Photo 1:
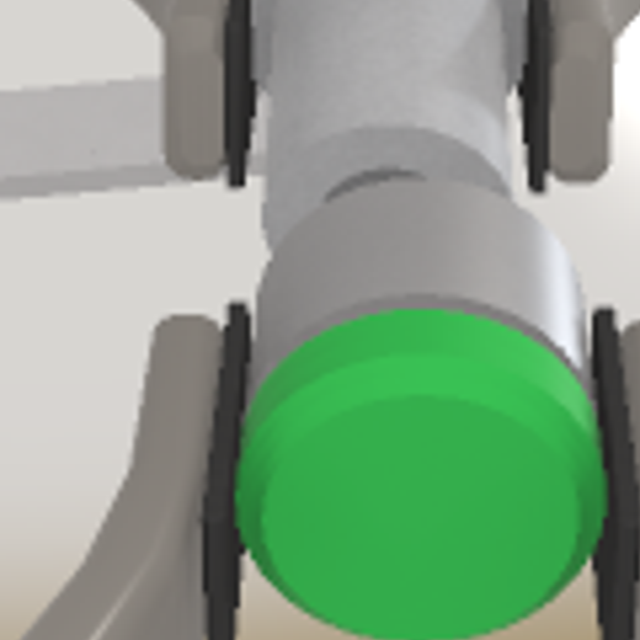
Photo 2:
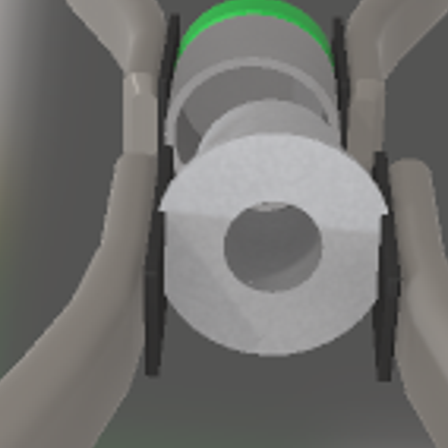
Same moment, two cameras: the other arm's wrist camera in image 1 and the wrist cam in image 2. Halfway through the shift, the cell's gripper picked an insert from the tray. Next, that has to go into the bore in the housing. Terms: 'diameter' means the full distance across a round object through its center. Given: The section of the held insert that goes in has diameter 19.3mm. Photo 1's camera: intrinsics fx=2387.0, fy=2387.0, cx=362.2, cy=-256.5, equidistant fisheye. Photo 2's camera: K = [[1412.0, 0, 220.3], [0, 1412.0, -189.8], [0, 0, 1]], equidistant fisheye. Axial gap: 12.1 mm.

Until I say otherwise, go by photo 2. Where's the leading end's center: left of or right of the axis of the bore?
right

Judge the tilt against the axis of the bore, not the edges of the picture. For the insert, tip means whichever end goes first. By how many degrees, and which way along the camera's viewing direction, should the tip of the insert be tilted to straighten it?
11° toward the camera

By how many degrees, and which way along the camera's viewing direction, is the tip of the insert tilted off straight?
11° away from the camera

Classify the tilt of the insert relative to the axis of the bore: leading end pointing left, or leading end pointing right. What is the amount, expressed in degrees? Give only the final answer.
left, 1°
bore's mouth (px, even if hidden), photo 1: [419, 320]
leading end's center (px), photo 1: [388, 222]
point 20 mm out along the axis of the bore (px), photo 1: [419, 183]
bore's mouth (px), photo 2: [252, 136]
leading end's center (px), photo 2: [269, 172]
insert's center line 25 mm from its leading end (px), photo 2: [272, 239]
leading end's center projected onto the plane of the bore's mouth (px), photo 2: [270, 130]
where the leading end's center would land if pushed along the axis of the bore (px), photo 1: [386, 307]
